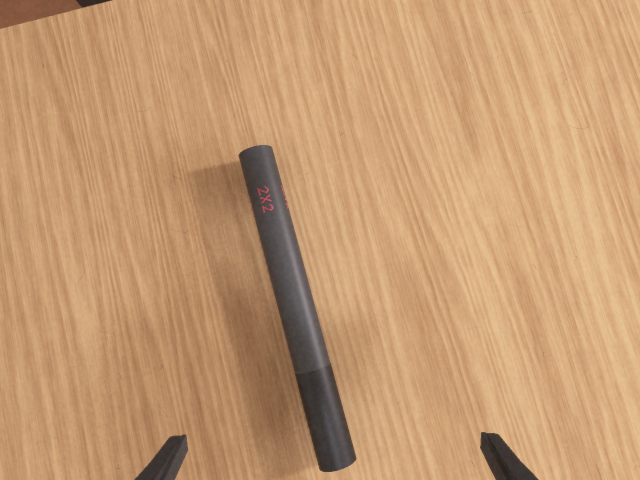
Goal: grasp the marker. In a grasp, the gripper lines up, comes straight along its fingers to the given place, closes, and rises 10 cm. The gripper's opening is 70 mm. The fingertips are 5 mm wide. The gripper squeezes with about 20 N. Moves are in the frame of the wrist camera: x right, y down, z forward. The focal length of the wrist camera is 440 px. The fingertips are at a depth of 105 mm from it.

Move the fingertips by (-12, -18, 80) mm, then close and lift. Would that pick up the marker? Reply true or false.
false
